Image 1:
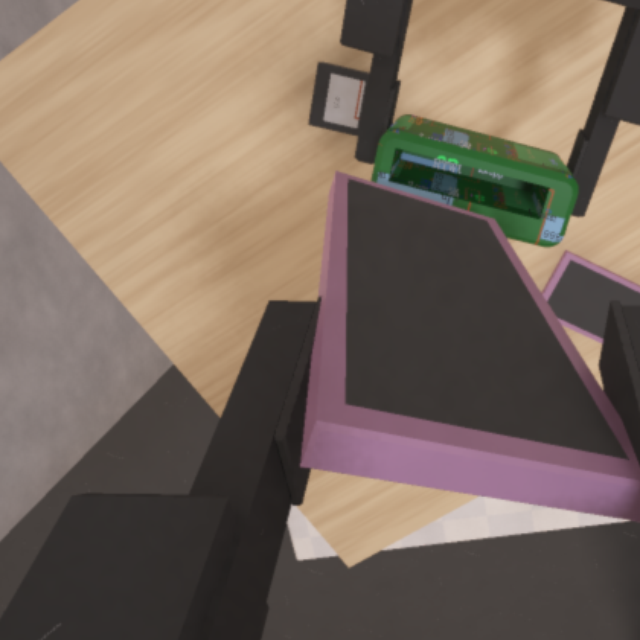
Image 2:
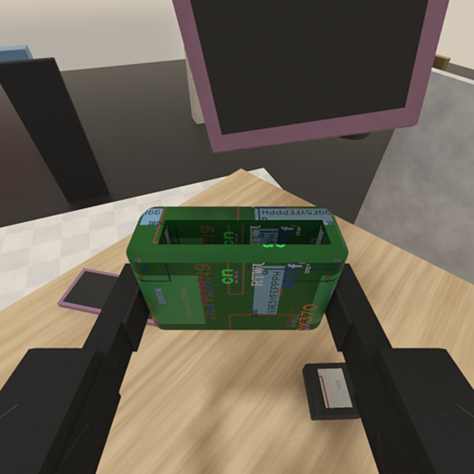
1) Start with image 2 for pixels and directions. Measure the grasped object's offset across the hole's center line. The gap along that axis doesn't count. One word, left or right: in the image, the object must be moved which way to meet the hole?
left
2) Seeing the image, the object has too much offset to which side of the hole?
The right
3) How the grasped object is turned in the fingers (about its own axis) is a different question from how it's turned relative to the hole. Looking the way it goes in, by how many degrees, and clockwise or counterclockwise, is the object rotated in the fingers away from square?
It's rotated 20° clockwise away from square.
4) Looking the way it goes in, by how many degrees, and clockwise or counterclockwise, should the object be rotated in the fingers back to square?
It should be rotated 20° counterclockwise back to square.
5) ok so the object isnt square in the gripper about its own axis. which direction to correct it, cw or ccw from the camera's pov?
ccw
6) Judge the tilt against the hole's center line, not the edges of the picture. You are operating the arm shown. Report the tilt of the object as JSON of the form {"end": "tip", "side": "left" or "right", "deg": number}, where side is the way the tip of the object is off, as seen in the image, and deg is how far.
{"end": "tip", "side": "right", "deg": 11}
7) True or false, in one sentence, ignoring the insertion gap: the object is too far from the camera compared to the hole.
True, it is too far from the camera.
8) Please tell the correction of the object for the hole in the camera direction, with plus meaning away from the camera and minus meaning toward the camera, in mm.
-5.5 mm
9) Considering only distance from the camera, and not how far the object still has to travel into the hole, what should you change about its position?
Move it closer to the camera
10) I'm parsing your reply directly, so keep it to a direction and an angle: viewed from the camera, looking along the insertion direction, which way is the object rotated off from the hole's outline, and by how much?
clockwise 6°
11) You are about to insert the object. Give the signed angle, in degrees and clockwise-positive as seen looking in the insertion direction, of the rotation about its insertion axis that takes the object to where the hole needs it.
-6°
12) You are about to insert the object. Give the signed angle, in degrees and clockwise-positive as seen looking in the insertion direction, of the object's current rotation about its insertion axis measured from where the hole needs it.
+6°
